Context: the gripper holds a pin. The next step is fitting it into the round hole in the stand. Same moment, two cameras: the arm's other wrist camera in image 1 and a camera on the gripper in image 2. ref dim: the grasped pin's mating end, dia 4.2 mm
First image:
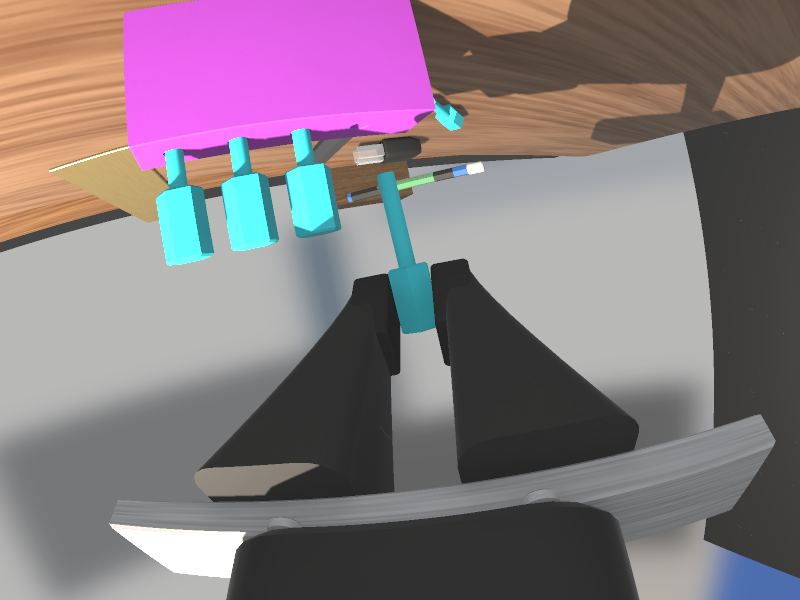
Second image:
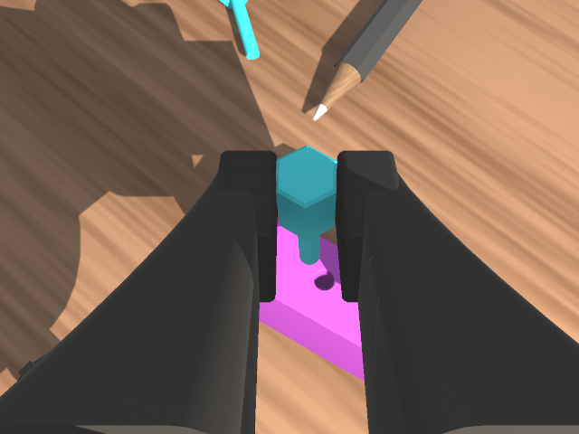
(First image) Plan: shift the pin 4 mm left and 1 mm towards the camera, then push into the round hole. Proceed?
Not yet. Tilt the pin's back end 2.3° left, pivoting on its tip. Then make that move, and push it straight in.
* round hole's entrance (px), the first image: (359, 126)
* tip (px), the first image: (385, 174)
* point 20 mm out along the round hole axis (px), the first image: (375, 204)
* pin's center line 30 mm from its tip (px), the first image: (414, 294)
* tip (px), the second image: (309, 255)
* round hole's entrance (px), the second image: (324, 279)
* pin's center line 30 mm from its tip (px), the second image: (307, 197)
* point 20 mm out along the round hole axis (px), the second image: (328, 250)
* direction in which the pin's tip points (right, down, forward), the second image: [0.04, 0.37, 0.93]
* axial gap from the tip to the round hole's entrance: 13 mm
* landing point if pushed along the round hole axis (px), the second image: (308, 273)
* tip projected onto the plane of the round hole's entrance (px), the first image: (375, 124)
